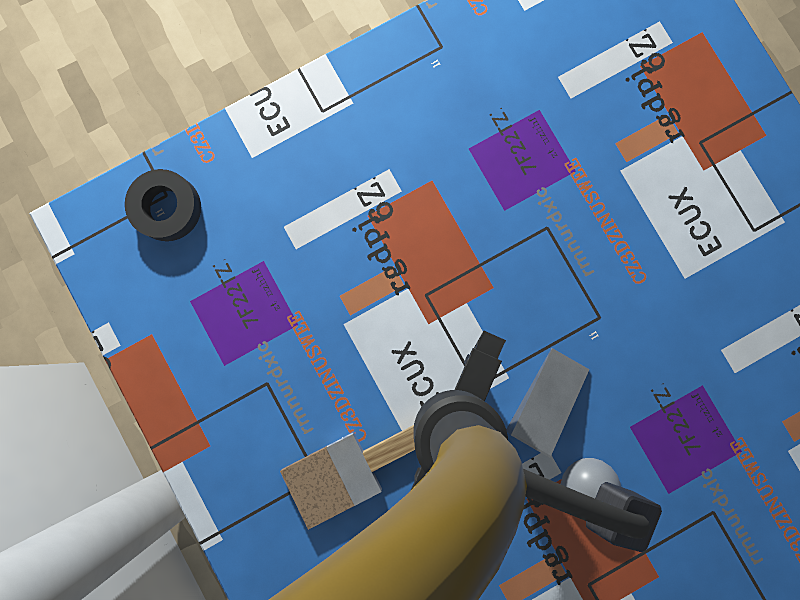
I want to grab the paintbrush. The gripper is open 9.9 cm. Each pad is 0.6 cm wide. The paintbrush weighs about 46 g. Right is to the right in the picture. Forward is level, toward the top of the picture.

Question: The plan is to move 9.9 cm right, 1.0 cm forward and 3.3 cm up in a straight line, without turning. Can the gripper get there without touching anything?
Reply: Yes
